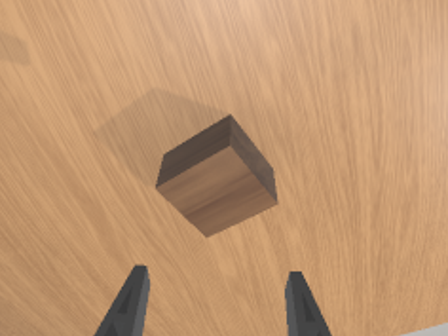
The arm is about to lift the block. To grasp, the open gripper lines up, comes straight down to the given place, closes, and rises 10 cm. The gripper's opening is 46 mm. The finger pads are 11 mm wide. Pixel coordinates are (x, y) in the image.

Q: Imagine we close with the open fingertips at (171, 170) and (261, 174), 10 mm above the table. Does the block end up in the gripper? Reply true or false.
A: false
